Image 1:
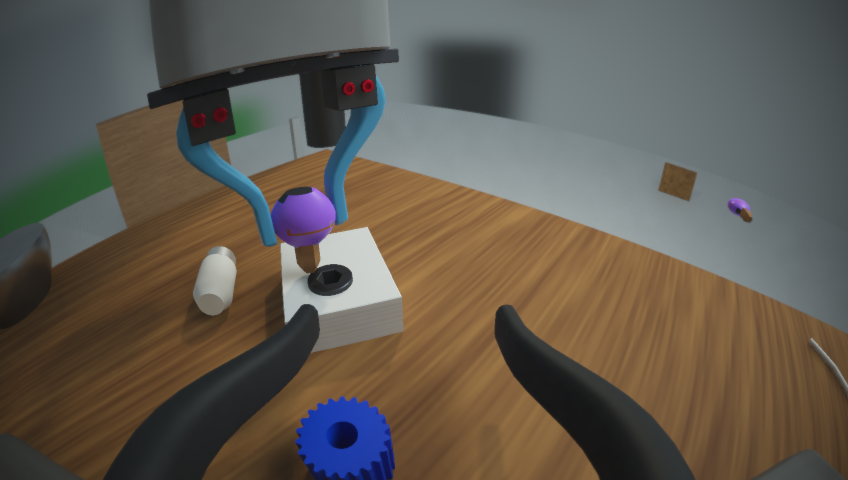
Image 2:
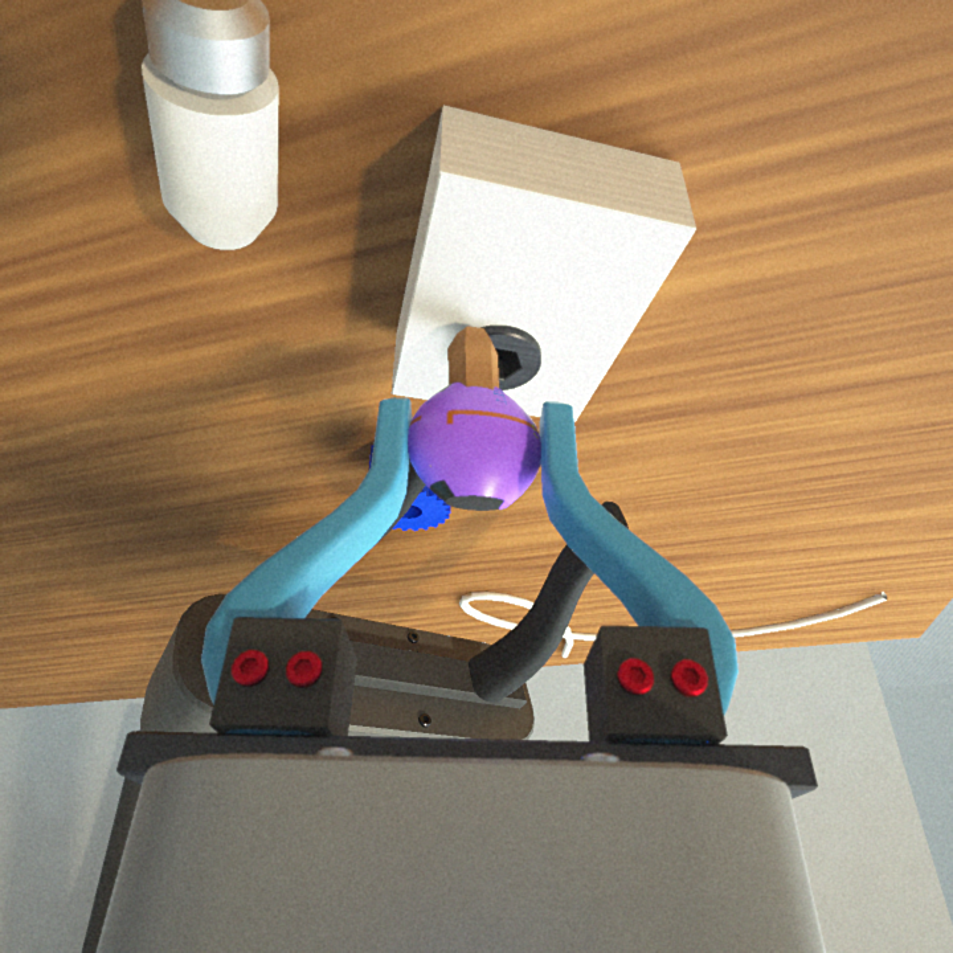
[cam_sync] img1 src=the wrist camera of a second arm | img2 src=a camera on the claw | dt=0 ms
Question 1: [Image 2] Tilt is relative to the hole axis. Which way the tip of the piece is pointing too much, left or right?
It points too much to the left.
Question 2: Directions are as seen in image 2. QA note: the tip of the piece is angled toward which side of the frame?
Left
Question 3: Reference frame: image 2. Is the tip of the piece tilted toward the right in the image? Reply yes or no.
no
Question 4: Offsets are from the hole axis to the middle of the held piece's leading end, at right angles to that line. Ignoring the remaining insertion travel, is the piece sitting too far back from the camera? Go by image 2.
No.
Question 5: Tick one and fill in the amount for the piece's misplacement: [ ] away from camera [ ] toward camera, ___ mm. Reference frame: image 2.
Toward camera, 10.5 mm
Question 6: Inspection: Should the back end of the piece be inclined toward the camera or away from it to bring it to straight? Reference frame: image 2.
The back end should be inclined 6° toward the camera.
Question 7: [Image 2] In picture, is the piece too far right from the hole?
No
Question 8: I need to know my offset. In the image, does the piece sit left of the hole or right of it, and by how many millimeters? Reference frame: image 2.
Left of it, 5.9 mm
